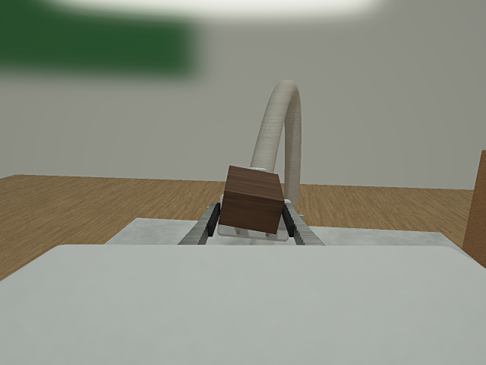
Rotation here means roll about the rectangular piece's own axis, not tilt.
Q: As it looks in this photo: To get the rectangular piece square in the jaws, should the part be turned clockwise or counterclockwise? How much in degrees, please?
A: 11° counterclockwise

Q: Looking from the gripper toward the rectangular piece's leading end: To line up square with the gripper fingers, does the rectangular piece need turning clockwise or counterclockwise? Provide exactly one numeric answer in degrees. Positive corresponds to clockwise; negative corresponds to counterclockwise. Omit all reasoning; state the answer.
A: -11

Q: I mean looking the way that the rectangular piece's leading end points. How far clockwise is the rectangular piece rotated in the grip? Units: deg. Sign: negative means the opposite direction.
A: +11

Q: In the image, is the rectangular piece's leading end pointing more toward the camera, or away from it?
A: Away
